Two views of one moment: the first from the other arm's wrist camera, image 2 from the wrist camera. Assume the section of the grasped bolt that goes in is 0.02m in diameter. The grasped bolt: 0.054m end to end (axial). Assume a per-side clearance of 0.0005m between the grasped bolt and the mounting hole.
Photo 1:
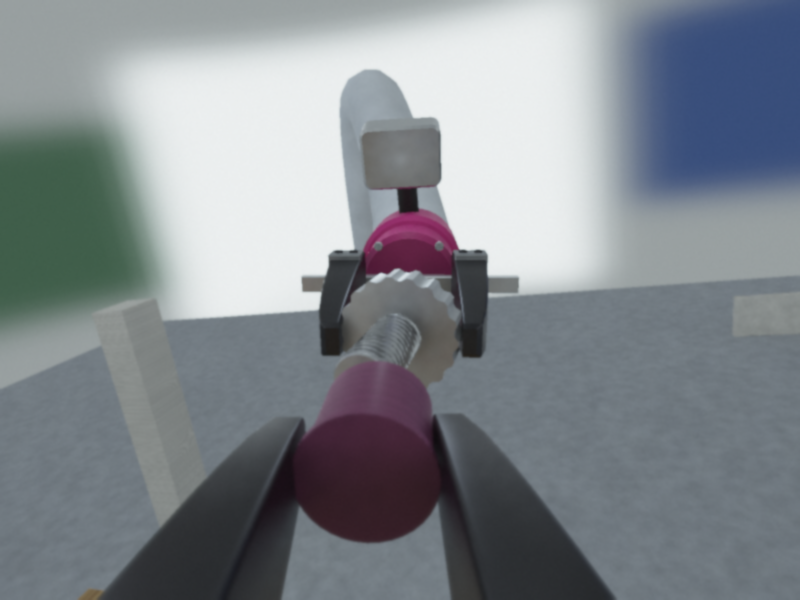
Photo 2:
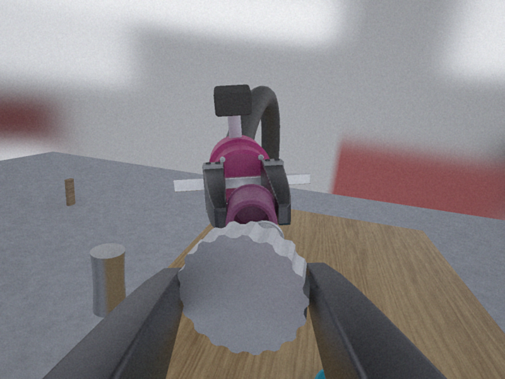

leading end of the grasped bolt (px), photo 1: [361, 381]
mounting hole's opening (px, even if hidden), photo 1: [378, 410]
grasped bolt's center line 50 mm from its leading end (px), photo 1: [403, 329]
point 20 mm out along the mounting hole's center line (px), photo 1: [384, 379]
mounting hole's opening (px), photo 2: [251, 224]
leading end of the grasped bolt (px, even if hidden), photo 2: [265, 237]
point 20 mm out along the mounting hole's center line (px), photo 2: [251, 239]
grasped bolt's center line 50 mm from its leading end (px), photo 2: [242, 291]
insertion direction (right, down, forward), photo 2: [0.00, -0.28, 0.96]
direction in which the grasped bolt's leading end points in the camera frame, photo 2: [0.22, -0.27, 0.94]
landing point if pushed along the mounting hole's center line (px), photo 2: [264, 224]
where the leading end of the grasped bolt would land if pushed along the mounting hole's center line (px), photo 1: [352, 410]
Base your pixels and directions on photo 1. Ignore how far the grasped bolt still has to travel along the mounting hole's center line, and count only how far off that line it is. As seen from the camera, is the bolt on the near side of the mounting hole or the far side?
far
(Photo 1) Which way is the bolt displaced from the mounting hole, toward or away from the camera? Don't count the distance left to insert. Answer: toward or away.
away
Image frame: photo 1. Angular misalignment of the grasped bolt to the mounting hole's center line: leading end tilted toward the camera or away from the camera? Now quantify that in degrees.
away, 3.9°
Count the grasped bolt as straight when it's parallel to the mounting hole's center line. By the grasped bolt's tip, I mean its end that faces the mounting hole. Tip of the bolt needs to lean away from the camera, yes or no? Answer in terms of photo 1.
No
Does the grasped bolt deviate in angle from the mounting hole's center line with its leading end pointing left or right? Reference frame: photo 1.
left
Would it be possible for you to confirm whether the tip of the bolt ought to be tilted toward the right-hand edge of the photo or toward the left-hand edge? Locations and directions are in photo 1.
It ought to be tilted toward the right-hand edge.
